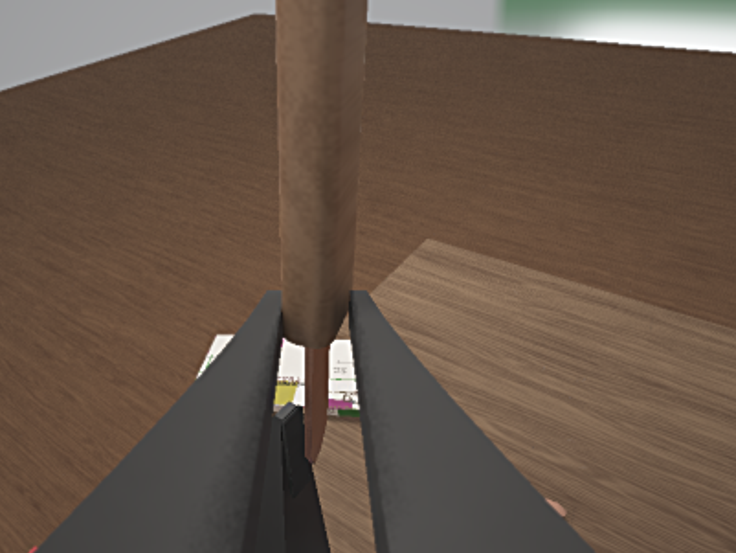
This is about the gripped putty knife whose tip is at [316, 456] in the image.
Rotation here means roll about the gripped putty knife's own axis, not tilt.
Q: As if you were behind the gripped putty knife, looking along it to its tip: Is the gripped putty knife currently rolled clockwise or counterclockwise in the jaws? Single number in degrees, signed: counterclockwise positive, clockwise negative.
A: -19
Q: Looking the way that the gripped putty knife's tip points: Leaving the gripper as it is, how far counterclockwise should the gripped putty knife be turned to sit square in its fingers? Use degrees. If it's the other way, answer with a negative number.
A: 19
